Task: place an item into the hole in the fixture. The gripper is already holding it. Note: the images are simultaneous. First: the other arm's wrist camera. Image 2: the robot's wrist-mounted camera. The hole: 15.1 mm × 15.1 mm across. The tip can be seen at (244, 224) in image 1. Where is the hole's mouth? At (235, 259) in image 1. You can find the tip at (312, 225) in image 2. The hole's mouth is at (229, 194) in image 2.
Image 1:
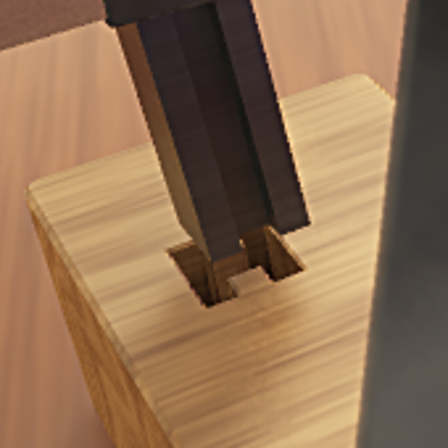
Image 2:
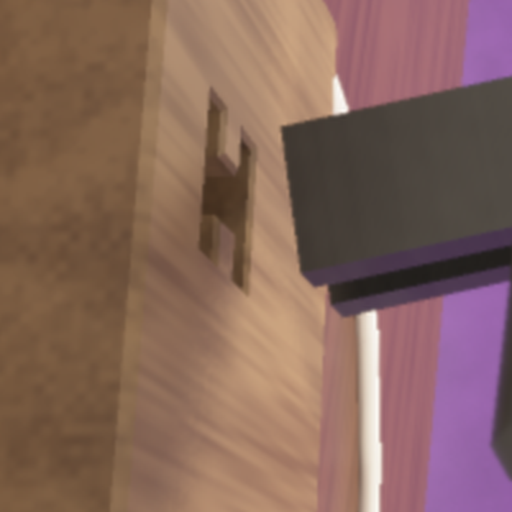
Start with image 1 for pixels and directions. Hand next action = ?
Swing the item's back end 4.6° right and 9.5° closer to the camera, pivoting on its tip. Shift the item 2.2 mm left and 2.4 mm farther from the camera. Then push it straight in.
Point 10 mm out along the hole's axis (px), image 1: (223, 204)
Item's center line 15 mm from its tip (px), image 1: (215, 129)
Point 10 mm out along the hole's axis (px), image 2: (332, 190)
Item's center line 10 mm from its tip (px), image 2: (413, 202)
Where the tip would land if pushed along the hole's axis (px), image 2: (232, 227)
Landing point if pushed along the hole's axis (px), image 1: (252, 266)
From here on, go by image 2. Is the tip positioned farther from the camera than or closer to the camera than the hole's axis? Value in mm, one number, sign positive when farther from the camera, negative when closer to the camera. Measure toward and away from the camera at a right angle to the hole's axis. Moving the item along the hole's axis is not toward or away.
+0.4
